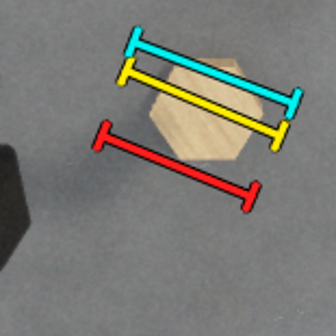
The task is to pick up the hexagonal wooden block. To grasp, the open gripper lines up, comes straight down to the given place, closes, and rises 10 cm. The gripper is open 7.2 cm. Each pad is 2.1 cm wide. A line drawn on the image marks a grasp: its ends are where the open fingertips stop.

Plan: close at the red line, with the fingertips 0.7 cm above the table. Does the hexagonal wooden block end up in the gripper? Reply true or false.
false
